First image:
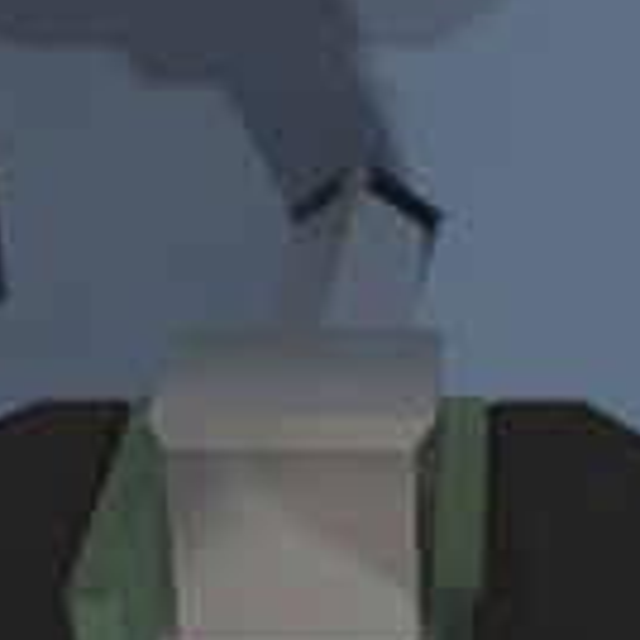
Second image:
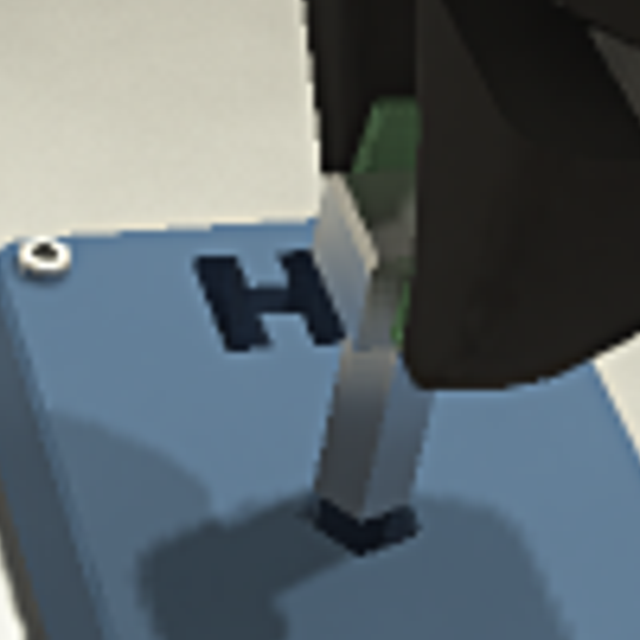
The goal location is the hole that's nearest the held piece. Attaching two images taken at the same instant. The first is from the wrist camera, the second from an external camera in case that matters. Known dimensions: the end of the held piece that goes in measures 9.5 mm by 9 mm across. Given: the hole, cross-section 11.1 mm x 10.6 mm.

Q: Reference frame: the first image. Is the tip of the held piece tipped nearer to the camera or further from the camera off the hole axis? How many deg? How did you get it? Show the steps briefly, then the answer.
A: If it were straight, the held piece would be seen about 26° from end-on
It's seen about 25° from end-on
Its back end leans 26 - 25 = 1° nearer to the camera, so its tip points further from the camera
Answer: Further, 1°
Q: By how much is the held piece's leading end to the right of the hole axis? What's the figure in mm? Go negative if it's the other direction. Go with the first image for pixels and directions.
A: -0.2
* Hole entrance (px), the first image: (365, 236)
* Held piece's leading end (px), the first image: (360, 249)
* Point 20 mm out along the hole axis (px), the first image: (336, 371)
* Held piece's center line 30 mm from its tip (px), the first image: (308, 490)
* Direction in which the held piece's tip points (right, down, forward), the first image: [0.00, -0.32, 0.95]
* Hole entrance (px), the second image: (361, 510)
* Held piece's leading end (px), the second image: (361, 485)
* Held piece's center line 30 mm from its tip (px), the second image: (411, 255)
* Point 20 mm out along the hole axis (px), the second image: (394, 362)
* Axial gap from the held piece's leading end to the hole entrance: 3.6 mm
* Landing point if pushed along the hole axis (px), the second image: (355, 511)
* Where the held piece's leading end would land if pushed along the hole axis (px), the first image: (365, 228)
